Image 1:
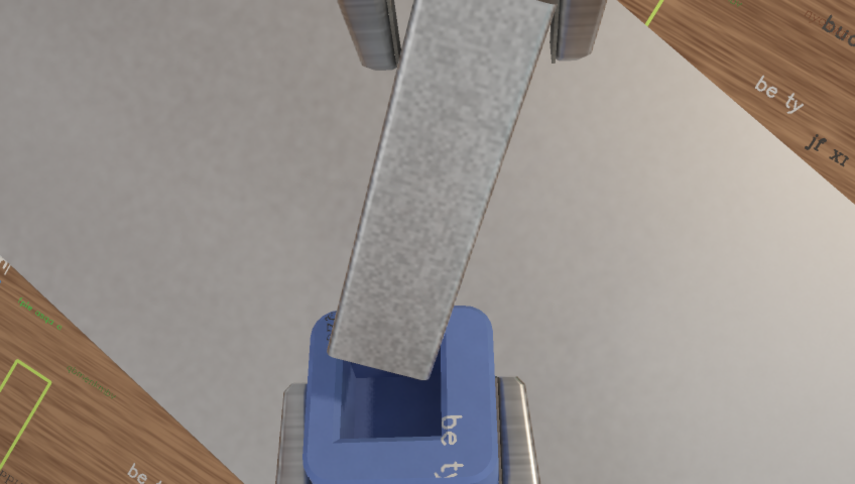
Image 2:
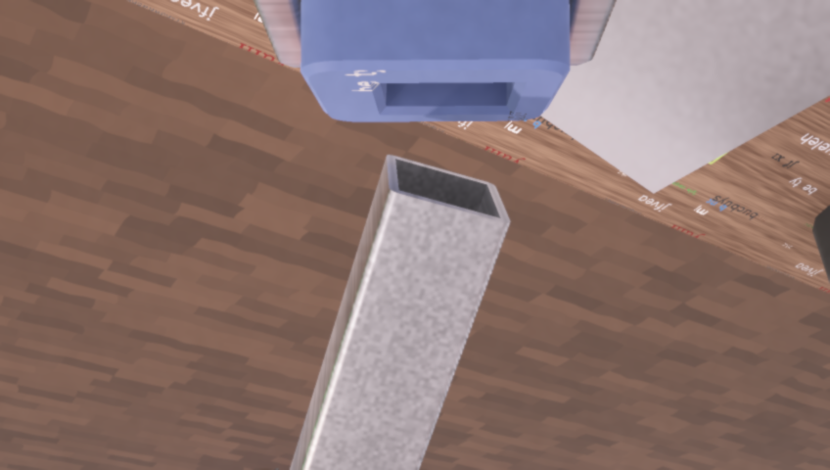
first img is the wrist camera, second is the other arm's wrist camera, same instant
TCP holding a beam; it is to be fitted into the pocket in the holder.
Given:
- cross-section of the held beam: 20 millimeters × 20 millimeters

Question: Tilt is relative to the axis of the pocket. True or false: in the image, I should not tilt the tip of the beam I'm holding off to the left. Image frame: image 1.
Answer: True

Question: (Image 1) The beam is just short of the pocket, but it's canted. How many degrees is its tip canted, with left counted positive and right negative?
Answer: +24°

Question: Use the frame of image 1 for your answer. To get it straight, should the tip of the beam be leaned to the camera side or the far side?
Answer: Lean it 19° to the far side.

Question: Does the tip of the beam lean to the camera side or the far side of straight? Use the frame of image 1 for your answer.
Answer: It leans to the camera side, by 19°.

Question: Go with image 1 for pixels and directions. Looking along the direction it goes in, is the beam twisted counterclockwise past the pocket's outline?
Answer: No.

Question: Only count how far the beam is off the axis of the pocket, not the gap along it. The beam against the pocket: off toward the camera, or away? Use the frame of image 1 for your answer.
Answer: away

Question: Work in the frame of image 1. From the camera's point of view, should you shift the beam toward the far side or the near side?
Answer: The near side

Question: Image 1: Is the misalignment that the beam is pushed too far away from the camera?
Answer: Yes

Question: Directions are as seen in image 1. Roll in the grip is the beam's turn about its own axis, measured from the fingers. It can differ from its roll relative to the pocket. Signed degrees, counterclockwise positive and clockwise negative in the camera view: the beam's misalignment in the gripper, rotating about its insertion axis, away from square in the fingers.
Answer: -4°

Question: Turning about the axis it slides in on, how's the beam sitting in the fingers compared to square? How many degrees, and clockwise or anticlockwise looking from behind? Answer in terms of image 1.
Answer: 4 degrees clockwise

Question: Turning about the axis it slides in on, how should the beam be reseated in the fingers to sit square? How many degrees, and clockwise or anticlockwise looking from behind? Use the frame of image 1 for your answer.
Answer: 4 degrees anticlockwise

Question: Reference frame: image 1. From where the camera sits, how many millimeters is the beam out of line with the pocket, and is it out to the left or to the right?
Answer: 2 mm, to the right

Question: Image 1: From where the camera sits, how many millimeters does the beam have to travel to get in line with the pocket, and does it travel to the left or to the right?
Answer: 2 mm, to the left

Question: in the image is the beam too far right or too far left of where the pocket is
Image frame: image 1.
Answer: too far right
